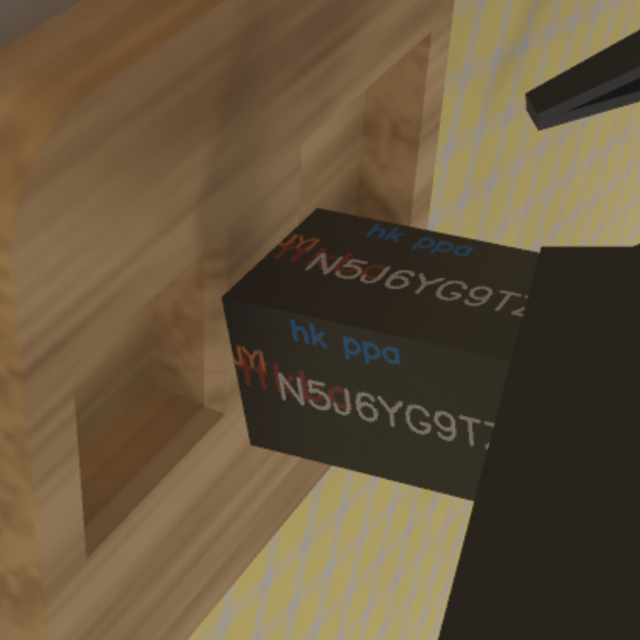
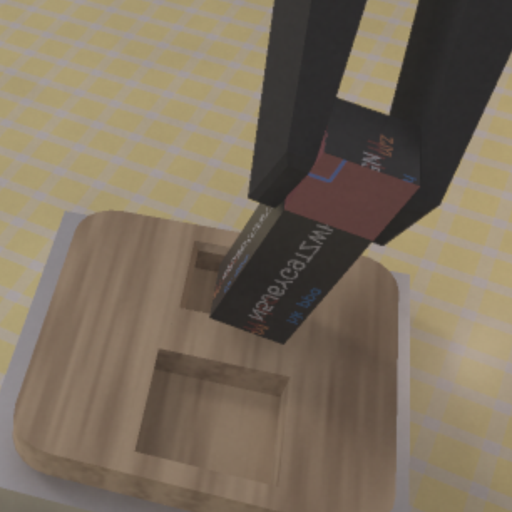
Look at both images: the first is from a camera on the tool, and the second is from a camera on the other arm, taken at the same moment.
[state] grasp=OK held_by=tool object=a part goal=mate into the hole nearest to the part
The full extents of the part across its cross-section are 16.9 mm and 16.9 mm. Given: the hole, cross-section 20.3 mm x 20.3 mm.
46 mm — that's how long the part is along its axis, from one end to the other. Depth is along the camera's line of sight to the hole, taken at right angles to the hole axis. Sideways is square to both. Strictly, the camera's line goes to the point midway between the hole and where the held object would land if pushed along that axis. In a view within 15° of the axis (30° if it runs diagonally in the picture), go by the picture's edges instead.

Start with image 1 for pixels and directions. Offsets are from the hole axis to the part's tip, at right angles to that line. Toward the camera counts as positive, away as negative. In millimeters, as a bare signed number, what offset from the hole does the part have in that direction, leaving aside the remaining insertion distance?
-6

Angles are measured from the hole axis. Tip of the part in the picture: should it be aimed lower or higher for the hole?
higher

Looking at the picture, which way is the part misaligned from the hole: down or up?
Up

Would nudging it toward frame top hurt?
Yes

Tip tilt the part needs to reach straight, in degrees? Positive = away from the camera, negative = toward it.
-8°

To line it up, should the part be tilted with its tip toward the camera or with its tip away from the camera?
Tilt it 8° with its tip toward the camera.
